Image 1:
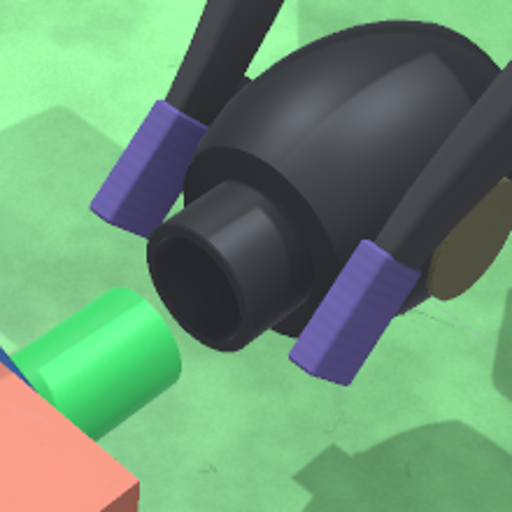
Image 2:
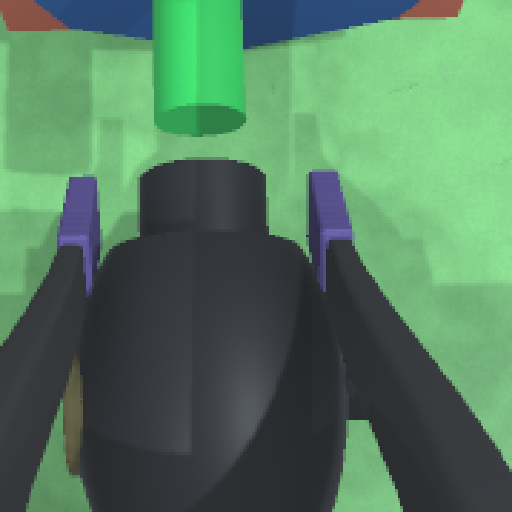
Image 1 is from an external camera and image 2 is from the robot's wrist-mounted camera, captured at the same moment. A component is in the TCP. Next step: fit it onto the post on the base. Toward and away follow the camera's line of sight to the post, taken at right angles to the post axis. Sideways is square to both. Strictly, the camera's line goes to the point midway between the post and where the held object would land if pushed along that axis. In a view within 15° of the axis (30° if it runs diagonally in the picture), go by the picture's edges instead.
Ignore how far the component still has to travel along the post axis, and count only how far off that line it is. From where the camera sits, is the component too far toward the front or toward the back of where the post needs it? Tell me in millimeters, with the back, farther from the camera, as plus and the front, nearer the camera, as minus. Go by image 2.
-1.8 mm
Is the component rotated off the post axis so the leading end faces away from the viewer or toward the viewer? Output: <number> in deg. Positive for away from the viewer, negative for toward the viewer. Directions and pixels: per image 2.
0
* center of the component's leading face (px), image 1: [196, 289]
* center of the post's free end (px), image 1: [141, 336]
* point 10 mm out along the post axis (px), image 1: [191, 301]
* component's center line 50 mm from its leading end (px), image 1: [417, 132]
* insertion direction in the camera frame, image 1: [-0.70, 0.42, -0.57]
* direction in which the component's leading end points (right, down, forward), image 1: [-0.70, 0.42, -0.57]
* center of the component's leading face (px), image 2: [202, 178]
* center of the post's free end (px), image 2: [200, 120]
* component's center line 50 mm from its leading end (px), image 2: [210, 489]
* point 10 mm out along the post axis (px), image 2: [201, 175]
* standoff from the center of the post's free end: 11.0 mm
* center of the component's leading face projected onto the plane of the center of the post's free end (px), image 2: [200, 117]
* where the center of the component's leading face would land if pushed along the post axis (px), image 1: [141, 328]
